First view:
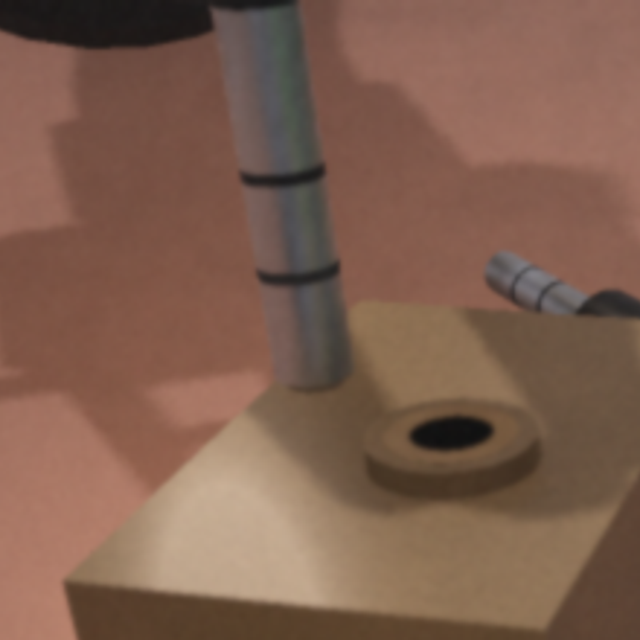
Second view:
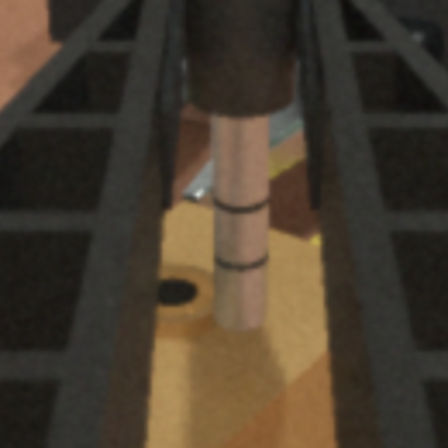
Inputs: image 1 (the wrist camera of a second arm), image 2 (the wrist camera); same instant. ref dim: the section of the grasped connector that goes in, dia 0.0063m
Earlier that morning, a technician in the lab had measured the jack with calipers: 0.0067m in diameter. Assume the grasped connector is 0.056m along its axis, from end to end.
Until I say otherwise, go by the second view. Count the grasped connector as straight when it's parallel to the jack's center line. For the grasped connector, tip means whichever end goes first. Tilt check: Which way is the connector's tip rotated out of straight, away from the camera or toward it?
The tip is rotated 2° away from the camera.
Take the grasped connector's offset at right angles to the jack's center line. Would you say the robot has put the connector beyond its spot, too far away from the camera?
No
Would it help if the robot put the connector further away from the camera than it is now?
Yes
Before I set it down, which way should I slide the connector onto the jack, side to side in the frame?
Left
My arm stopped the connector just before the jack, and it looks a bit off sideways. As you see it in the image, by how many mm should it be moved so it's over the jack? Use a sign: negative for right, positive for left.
+8.2 mm
